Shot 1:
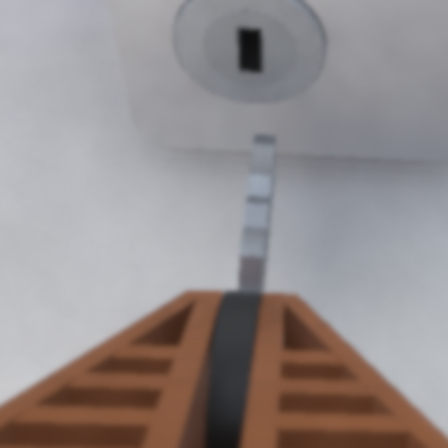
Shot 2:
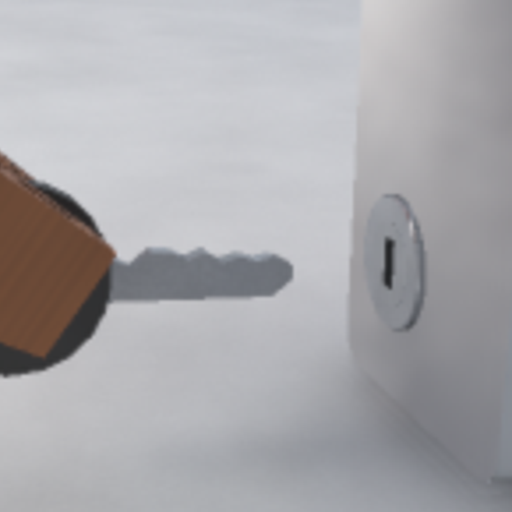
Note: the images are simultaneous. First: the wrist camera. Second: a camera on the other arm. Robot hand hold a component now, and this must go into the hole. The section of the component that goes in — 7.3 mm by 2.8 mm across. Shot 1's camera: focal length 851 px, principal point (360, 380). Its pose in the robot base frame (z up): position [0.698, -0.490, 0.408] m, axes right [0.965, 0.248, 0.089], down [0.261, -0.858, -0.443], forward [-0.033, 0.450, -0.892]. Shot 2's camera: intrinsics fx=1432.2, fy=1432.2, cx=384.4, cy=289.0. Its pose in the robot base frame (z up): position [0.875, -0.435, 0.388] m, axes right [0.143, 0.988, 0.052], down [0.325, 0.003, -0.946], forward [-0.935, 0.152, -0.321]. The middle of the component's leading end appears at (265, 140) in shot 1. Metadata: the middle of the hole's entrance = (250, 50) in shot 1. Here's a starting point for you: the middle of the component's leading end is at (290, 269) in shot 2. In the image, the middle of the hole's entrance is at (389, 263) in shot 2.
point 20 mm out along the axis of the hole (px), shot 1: (242, 162)
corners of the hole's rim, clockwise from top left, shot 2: (386, 235), (395, 241), (392, 290), (383, 283)
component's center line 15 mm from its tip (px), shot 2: (191, 272)
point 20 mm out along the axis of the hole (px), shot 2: (266, 272)
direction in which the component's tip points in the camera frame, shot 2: [0.93, -0.03, 0.37]
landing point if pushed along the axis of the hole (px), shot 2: (396, 261)
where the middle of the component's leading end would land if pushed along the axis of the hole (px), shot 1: (270, 45)
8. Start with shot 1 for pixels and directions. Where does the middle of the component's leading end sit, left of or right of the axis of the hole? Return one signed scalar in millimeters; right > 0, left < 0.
3
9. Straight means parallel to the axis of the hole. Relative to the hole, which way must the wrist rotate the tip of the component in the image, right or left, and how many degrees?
Left, 2.1 degrees
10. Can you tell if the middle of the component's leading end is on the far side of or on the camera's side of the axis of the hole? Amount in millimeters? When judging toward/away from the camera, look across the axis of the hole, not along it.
1 mm to the camera's side
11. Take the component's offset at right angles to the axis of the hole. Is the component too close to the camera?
Yes.
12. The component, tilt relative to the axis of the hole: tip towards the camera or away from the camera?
away
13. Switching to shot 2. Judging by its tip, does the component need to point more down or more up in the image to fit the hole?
up
